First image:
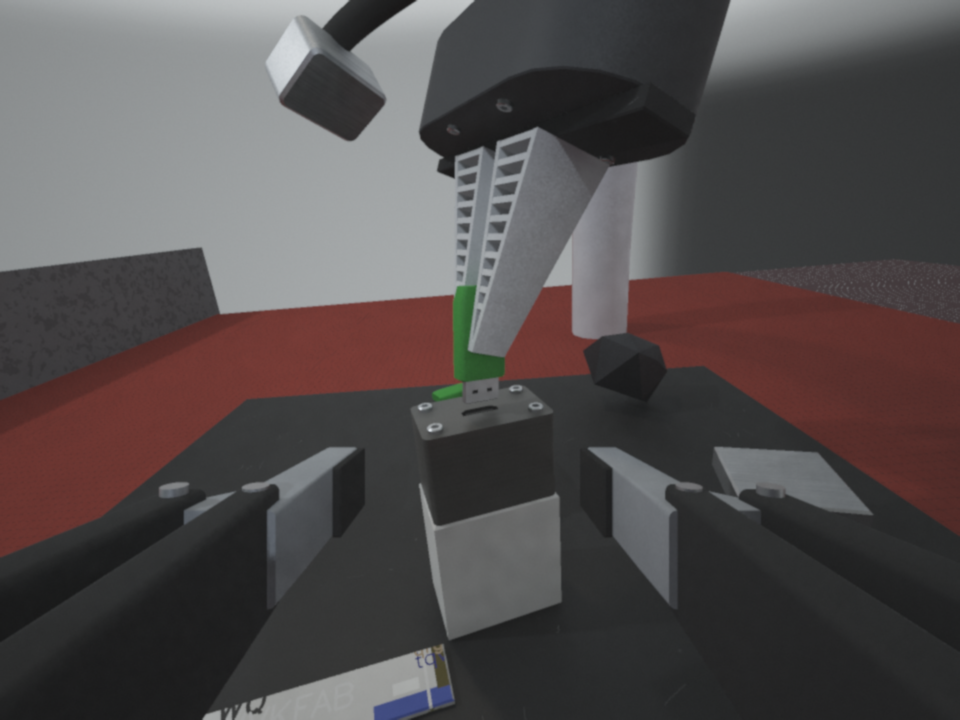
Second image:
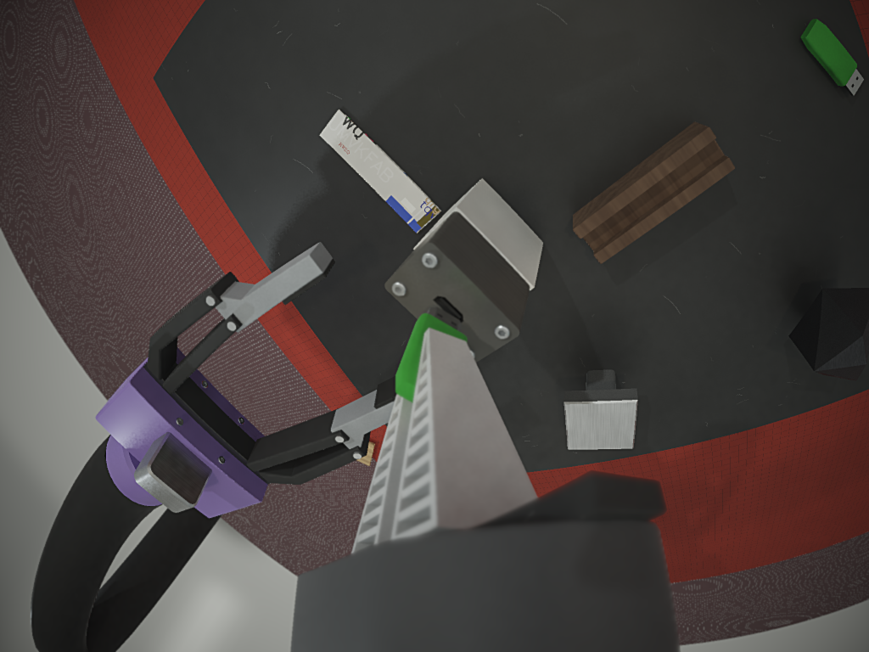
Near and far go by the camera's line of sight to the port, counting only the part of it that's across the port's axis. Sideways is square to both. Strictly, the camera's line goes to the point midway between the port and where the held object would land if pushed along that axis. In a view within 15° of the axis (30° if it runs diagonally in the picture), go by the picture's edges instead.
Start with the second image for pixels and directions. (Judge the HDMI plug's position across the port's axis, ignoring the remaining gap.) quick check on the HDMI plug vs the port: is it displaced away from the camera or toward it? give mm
away from the camera, 0.8 mm
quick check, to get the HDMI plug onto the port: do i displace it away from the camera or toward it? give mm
toward the camera, 0.8 mm
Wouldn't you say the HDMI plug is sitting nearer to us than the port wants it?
No
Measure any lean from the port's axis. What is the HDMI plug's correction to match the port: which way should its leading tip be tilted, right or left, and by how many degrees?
Right, 7 degrees
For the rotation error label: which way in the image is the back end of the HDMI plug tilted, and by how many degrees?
Right, 7°
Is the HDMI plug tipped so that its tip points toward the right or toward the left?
Its tip points toward the left.
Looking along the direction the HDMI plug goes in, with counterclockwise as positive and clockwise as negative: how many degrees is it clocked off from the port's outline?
11°
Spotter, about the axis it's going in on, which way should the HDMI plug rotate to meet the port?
Clockwise
